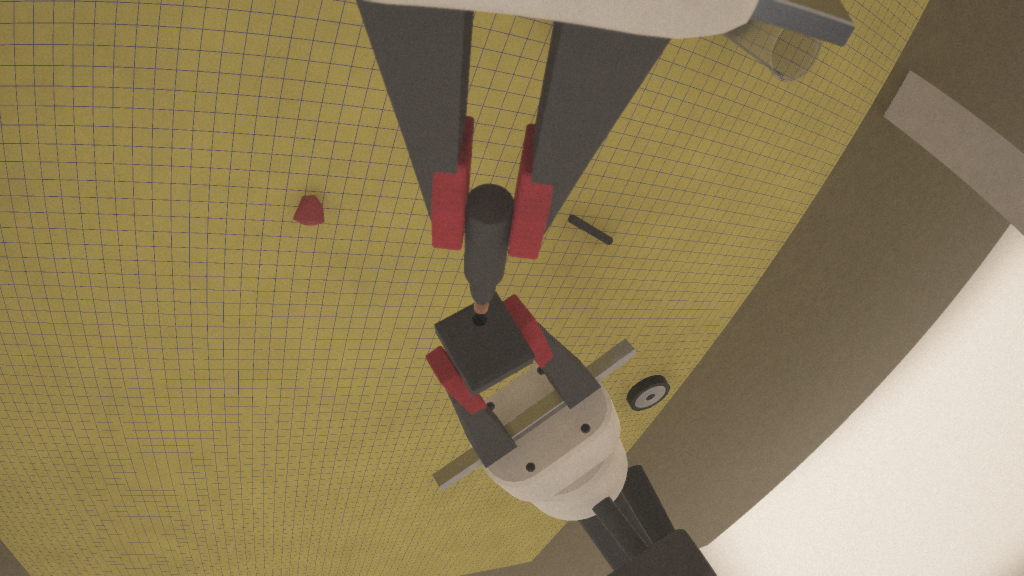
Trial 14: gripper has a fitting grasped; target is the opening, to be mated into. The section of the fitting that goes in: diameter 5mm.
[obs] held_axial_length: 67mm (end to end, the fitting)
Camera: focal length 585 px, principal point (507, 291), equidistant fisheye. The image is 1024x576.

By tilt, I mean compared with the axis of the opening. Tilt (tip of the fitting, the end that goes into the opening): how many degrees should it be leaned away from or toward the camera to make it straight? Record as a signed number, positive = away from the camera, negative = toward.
6.6°
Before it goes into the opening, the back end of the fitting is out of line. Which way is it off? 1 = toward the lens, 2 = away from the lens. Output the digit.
2
